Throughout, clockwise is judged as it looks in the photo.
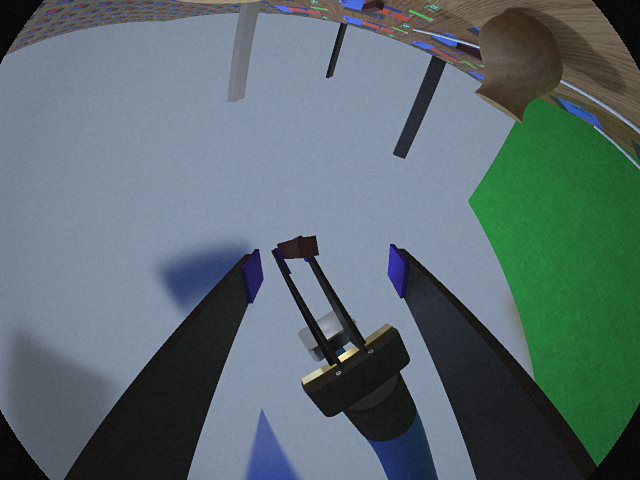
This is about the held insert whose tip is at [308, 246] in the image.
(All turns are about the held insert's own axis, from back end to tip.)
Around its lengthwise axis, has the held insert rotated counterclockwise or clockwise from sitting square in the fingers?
clockwise

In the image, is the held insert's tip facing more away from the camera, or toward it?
toward

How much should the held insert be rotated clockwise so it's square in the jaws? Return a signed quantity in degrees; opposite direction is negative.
-20
